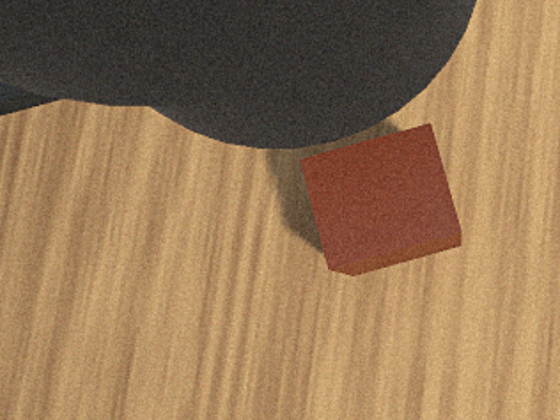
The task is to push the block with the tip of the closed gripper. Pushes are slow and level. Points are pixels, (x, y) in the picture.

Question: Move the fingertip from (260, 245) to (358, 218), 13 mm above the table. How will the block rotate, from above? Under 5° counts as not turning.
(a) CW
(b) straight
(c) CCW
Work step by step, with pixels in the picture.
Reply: In the picture, it goes mostly right.
The center of mass is at (388, 206). Projected to the push's height, it's at (391, 210).
The push's line passes through the center of mass.
Pushing right, through the center of mass, slides it with almost no turn.
Answer: b
